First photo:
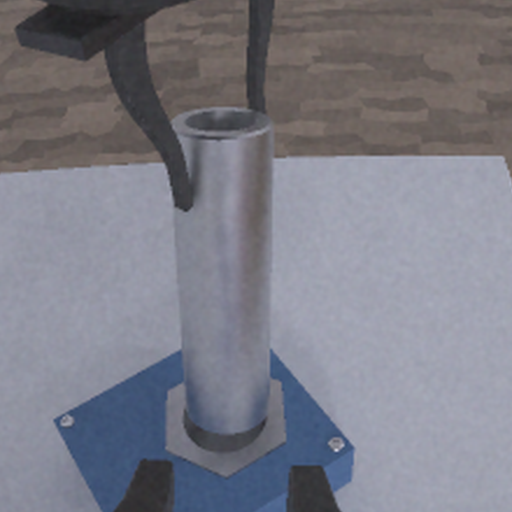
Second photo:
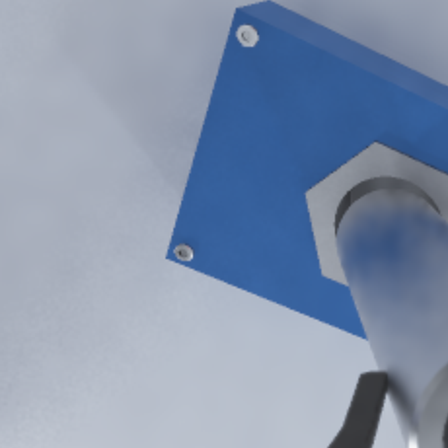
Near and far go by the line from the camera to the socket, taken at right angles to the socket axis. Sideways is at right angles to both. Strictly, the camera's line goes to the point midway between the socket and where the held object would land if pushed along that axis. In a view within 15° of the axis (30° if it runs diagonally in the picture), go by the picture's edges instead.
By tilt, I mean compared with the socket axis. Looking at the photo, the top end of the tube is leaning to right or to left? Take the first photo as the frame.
right
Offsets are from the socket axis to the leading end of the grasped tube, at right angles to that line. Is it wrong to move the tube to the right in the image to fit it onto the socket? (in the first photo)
Yes
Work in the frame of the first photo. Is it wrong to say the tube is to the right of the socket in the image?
No
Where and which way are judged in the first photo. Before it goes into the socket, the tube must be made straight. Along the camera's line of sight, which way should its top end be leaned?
Toward the camera
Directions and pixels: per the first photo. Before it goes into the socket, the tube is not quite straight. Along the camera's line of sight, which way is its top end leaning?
Away from the camera
